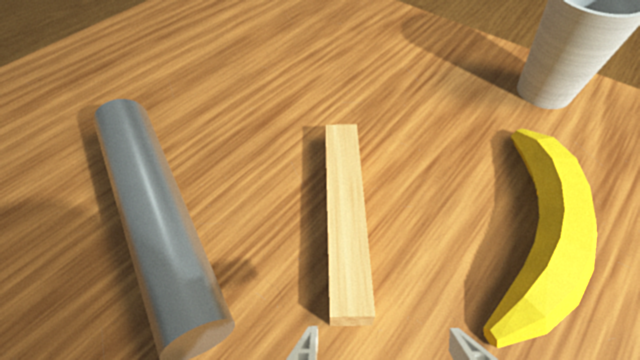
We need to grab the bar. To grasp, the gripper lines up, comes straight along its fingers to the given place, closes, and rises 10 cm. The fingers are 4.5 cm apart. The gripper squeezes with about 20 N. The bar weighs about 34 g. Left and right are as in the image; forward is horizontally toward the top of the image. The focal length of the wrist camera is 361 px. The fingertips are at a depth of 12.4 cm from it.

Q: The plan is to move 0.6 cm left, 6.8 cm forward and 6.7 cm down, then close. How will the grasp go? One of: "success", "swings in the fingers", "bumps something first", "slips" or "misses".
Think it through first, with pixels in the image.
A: Open fingertips: (310, 246) and (384, 247)
Their height above the table: 1.2 cm
Way in: clear.
The fingers overlap it by 1.2 cm from their tips.
Width at the pads: 2.3 cm
Once gripped, the pads press on it head-on.
Weight: about 34 g
Center of mass: (345, 210)
The pads can hold that.
Answer: success

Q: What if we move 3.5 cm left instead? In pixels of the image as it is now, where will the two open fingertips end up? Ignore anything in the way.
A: (214, 338) and (345, 339)

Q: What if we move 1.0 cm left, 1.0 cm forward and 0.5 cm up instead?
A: (288, 302) and (417, 303)

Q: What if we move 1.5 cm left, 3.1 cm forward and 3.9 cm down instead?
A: (289, 290) and (382, 291)
